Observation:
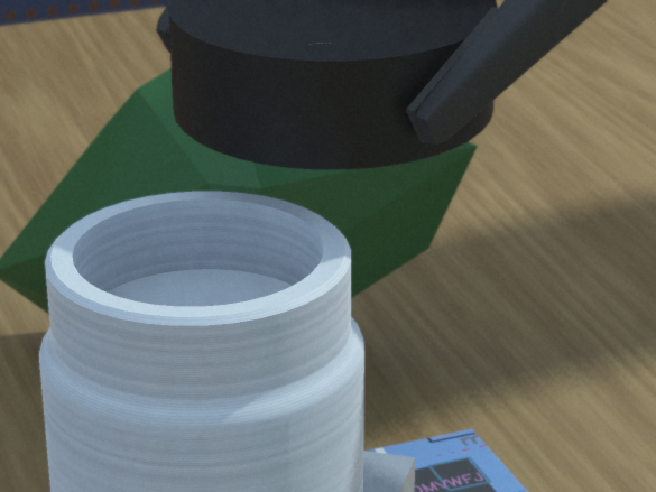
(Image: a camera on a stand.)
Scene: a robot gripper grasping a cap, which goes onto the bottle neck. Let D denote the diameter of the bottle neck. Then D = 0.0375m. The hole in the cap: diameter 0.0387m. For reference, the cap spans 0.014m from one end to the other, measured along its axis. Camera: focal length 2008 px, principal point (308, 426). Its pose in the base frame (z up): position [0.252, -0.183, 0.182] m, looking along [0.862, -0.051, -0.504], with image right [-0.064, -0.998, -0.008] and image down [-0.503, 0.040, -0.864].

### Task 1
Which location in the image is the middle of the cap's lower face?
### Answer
(333, 108)
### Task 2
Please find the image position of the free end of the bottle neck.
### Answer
(198, 250)
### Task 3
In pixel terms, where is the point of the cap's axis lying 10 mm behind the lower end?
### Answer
(333, 35)
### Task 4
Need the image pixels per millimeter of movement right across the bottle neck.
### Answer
8.2
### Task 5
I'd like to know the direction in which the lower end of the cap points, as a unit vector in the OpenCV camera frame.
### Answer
[0.01, 0.86, 0.50]
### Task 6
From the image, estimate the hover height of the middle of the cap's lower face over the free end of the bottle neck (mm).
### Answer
7.6
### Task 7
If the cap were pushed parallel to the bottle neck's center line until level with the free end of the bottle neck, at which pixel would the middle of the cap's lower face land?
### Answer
(333, 161)
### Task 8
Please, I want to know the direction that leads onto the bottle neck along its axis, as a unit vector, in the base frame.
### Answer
[0.00, 0.00, -1.00]
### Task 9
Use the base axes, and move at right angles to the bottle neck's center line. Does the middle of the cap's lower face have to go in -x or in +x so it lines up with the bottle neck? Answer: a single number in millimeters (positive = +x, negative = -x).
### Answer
-26.2
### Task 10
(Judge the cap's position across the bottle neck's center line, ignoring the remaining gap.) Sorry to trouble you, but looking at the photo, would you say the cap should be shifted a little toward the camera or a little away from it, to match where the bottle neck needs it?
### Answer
toward
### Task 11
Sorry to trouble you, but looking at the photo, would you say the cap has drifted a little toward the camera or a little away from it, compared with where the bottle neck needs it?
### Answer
away
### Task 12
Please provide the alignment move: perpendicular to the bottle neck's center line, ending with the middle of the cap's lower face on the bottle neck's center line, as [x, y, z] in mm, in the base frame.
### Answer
[-26.2, 18.5, 0.0]
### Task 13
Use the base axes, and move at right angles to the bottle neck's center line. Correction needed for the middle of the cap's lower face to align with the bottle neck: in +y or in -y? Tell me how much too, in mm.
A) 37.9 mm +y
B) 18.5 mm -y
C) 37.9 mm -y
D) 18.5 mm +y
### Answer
D
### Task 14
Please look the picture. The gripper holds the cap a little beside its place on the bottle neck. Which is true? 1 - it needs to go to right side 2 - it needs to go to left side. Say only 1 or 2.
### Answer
2
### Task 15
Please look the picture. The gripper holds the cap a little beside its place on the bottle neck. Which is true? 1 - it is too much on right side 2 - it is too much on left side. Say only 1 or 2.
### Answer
1
